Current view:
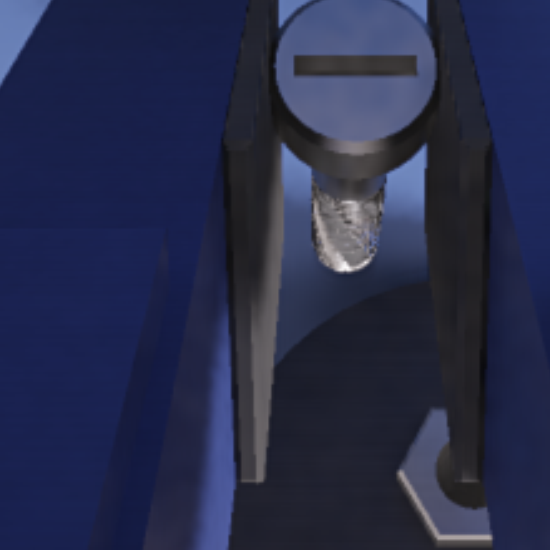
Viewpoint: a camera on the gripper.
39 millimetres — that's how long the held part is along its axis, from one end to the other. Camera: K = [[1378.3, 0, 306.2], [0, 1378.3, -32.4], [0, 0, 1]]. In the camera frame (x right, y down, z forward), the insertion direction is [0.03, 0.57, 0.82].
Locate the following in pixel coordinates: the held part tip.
(345, 239)
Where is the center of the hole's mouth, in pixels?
(472, 471)
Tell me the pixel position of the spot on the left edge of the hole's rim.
(435, 465)
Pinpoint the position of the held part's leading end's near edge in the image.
(340, 271)
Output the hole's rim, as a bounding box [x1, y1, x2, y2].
[435, 434, 508, 508]
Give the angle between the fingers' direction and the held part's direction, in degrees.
45
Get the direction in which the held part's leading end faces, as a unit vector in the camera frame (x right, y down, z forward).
[0.01, 0.46, 0.89]
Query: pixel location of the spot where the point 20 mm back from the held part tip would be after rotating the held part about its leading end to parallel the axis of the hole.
(343, 134)
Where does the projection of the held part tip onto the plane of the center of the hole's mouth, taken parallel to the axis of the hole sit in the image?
(346, 360)
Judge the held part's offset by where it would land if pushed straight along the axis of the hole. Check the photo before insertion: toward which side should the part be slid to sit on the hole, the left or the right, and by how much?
The right, 14.3 mm
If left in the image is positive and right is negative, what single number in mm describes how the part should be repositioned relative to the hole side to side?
-14.3 mm
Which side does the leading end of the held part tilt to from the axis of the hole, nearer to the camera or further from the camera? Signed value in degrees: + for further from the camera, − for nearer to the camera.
+7
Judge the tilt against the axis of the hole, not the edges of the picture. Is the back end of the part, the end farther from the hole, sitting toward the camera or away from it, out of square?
Toward the camera
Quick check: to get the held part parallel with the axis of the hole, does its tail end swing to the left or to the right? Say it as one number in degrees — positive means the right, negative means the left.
-2
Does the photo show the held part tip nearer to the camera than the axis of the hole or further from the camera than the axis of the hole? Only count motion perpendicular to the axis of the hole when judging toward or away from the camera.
Further
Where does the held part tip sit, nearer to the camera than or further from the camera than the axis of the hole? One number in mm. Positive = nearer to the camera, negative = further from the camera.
-9.6
